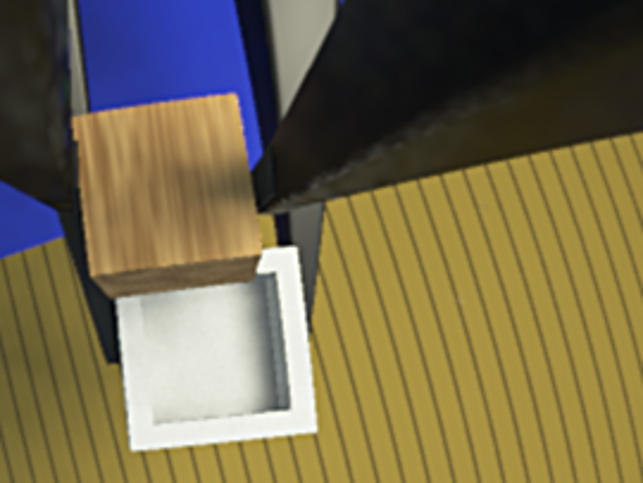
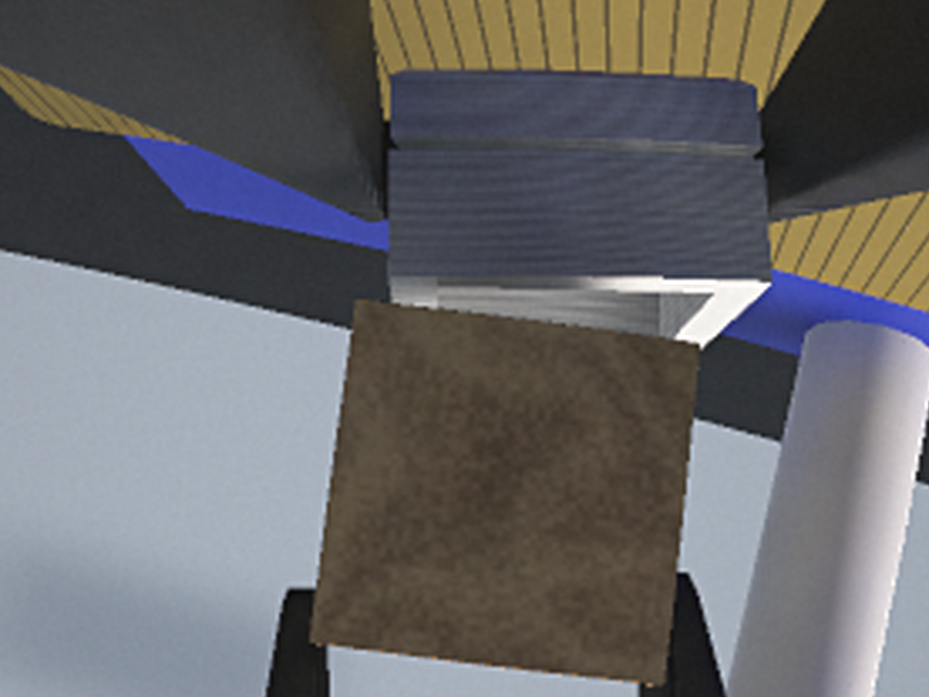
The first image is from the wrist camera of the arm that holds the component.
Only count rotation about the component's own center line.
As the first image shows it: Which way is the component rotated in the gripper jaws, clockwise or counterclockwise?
counterclockwise
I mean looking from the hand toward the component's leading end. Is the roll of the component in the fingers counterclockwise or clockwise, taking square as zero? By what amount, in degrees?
7 degrees counterclockwise
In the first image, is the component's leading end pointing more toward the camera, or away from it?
away
